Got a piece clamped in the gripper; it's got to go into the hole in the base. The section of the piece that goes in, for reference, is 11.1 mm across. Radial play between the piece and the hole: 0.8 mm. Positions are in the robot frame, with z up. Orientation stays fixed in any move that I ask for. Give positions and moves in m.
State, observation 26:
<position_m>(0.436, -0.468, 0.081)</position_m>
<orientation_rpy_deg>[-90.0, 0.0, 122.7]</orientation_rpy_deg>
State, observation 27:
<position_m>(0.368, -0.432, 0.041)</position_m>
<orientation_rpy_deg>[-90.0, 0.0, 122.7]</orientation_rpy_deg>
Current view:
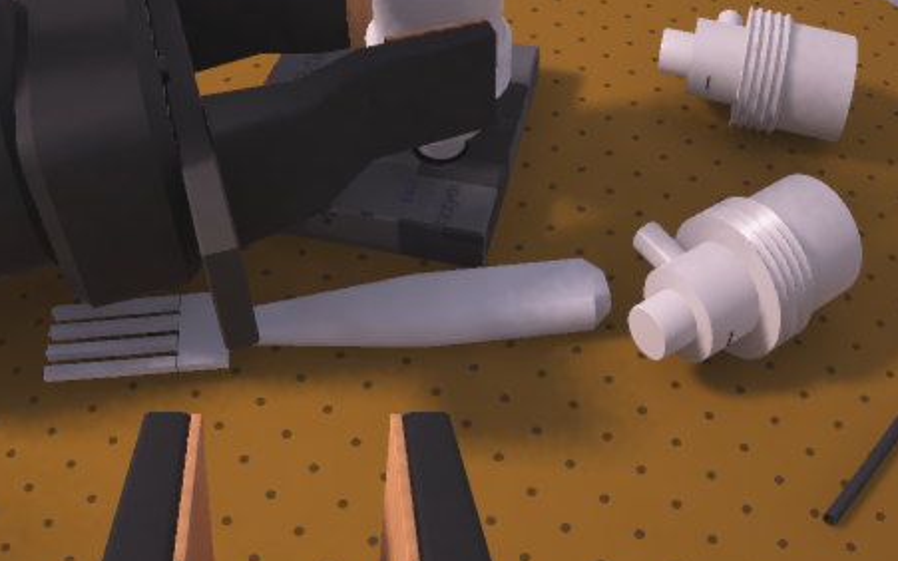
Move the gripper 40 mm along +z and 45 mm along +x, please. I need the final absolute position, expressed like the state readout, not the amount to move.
(0.413, -0.432, 0.081)

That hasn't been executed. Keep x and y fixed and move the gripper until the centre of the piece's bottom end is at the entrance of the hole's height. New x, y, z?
(0.368, -0.432, 0.041)

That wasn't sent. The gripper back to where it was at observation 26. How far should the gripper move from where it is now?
(0.068, -0.036, 0.040)
